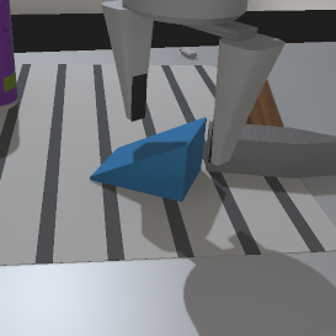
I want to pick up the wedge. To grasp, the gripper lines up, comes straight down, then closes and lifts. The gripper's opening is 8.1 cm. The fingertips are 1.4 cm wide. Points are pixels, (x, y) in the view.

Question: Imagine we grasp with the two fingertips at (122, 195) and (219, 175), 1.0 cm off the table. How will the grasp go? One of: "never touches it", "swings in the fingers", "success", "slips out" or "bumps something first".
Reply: slips out
